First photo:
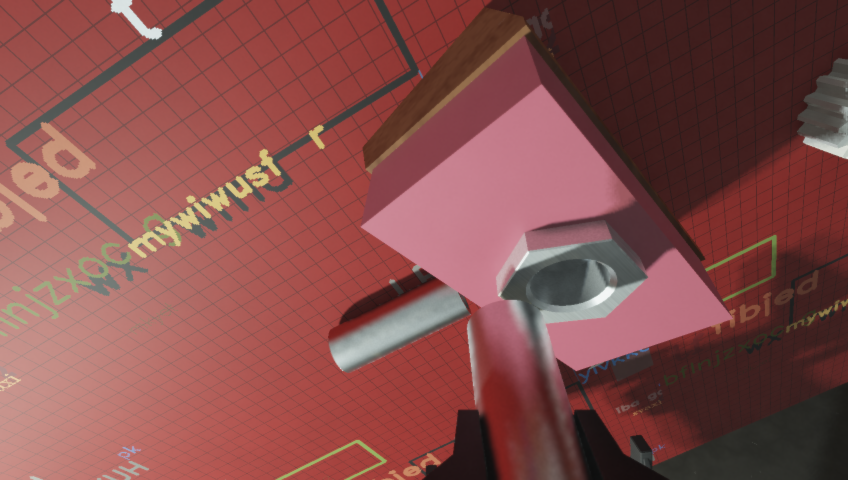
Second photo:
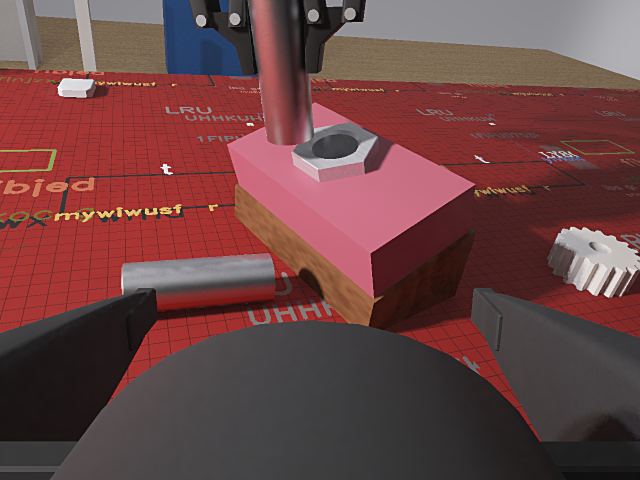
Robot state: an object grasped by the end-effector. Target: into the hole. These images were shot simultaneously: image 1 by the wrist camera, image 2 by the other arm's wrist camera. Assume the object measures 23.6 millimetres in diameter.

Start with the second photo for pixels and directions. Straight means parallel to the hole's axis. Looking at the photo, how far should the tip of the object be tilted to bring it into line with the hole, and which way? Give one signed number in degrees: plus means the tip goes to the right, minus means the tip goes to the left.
4°
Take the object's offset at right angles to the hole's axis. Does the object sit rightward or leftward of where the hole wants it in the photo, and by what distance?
Leftward, 21.3 mm
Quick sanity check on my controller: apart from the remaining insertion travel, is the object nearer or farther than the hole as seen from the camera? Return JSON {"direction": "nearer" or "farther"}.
{"direction": "nearer"}
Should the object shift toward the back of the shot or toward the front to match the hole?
Toward the back
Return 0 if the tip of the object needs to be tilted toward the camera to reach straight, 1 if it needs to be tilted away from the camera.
1
